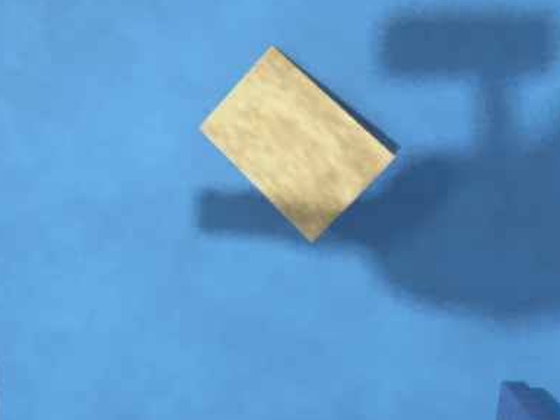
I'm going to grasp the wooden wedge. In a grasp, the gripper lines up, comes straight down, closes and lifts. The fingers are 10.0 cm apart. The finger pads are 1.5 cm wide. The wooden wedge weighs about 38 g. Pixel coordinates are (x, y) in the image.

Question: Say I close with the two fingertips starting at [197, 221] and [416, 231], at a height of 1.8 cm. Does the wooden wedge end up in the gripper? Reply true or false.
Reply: false
